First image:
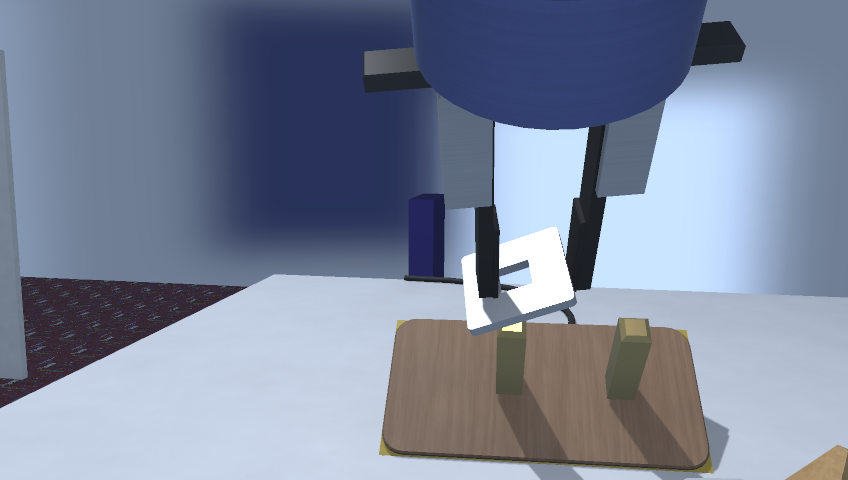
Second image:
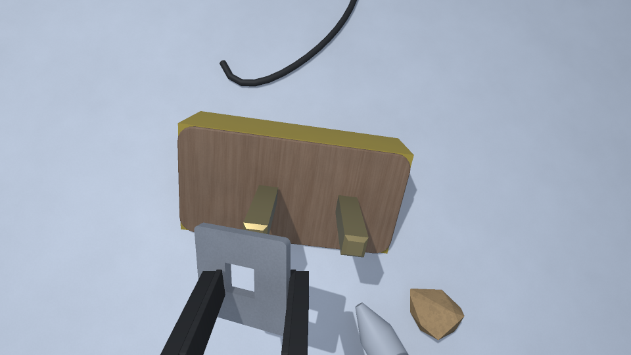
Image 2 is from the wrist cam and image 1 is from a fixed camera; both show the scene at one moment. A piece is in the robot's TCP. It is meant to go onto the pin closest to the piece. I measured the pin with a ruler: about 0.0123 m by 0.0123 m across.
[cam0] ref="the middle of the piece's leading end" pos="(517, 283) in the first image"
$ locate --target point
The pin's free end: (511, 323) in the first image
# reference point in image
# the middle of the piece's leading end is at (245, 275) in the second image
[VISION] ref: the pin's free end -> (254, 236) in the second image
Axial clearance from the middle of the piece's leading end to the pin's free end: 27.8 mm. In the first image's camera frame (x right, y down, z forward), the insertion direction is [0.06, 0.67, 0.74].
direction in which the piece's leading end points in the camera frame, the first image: [0.40, 0.70, 0.60]
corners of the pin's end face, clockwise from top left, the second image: (246, 228), (263, 230), (261, 244), (245, 242)
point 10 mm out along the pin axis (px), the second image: (250, 248)
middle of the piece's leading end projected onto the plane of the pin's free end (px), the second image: (256, 238)
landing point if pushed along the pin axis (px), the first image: (515, 324)

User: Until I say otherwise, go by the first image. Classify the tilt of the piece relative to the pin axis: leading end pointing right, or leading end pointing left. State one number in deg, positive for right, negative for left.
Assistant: 20

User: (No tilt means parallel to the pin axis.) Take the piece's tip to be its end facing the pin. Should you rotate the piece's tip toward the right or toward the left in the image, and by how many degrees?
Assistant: Toward the left, 20°

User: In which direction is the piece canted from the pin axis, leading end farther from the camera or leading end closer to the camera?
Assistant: closer

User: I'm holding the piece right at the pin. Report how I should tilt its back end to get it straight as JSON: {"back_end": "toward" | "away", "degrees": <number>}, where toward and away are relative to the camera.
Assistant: {"back_end": "toward", "degrees": 4}

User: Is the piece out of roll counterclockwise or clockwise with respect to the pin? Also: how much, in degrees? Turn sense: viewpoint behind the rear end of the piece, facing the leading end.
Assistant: 8° counterclockwise

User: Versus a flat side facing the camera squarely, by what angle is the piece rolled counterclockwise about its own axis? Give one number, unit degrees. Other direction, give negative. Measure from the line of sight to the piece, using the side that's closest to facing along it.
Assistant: -11

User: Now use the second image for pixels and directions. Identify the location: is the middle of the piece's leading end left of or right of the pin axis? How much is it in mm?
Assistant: 1.5 mm right

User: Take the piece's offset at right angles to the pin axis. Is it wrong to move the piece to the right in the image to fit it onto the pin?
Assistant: Yes
